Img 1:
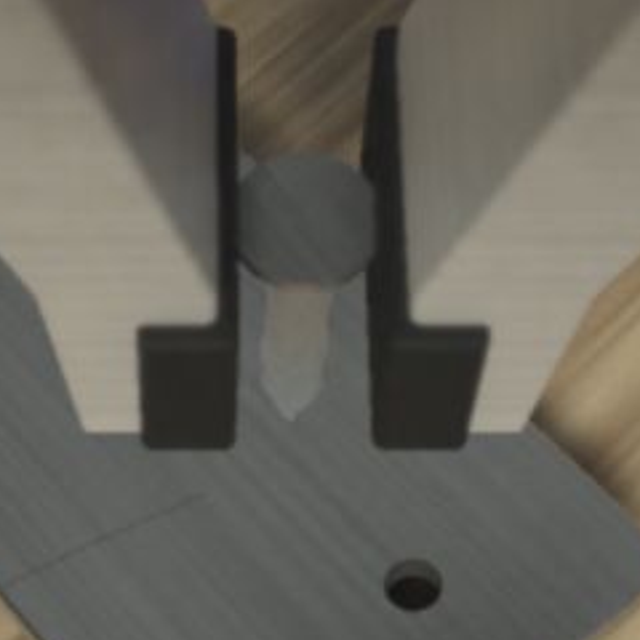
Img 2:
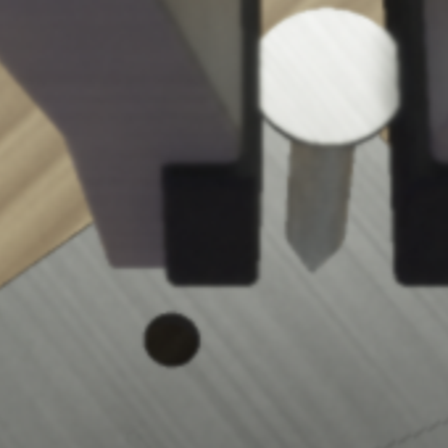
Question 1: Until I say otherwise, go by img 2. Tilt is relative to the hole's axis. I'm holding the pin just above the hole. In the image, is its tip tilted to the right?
Yes

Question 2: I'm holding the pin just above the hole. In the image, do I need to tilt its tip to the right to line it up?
No

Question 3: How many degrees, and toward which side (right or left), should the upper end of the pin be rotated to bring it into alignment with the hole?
6° to the right

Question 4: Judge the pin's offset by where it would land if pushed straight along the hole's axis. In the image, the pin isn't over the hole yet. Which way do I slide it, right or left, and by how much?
Left, 8.8 mm

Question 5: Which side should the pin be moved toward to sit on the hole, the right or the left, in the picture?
left

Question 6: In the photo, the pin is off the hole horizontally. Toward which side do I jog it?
The left side

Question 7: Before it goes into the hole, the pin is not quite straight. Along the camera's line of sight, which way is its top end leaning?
Away from the camera

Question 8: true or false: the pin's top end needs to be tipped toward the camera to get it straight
true
